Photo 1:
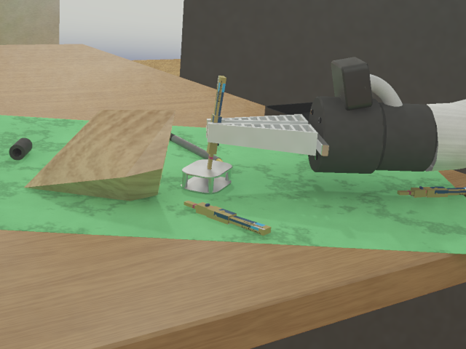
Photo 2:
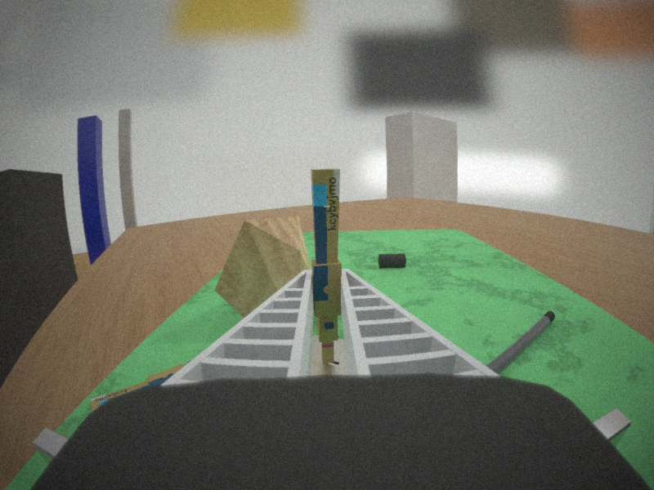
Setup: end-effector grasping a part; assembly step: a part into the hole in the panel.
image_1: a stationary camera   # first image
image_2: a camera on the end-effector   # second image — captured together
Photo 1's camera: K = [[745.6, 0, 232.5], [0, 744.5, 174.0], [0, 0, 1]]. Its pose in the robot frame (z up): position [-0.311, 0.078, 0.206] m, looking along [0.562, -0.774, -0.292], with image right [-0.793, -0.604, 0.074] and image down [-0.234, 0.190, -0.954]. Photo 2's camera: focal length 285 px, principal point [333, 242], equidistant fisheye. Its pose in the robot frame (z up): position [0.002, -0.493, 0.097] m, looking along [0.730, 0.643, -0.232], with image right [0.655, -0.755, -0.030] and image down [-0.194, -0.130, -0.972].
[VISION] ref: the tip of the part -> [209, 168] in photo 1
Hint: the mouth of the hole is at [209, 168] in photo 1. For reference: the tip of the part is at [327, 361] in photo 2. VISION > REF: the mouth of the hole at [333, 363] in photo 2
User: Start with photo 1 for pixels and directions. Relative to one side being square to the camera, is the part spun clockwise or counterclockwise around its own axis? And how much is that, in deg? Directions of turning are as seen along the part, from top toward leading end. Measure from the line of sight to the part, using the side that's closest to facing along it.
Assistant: Hard to tell from this view: probably between 3° counterclockwise and 84° counterclockwise. I'd look again from closer, or from another side.
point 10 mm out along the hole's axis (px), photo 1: [210, 157]

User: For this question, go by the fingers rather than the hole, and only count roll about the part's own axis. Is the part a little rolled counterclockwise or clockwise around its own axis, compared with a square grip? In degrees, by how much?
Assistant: Hard to tell from this view: somewhere between 1° clockwise and 34° counterclockwise. I'd look again from closer, or from another side.

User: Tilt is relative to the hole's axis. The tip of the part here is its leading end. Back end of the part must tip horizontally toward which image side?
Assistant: Left

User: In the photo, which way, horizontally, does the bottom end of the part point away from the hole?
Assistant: Left

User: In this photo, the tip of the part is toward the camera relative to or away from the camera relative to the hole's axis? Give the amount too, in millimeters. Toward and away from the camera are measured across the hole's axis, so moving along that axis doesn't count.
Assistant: 2 mm toward

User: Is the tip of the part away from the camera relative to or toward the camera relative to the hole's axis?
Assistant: toward
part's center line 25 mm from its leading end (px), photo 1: [213, 141]
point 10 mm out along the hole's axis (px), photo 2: [332, 345]
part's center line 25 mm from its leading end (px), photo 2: [327, 315]
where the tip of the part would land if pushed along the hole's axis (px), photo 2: [327, 362]

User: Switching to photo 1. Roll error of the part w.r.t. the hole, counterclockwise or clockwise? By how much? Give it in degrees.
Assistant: Can't tell exactly from this view: somewhere between 19° counterclockwise and 54° counterclockwise. I'd look again from closer, or from another side.
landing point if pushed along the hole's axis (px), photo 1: [209, 169]
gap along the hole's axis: 1 mm

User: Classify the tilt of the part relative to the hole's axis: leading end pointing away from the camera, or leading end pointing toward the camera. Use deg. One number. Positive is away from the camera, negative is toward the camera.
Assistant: -2
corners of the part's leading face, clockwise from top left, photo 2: [321, 360], [332, 358], [333, 362], [322, 364]
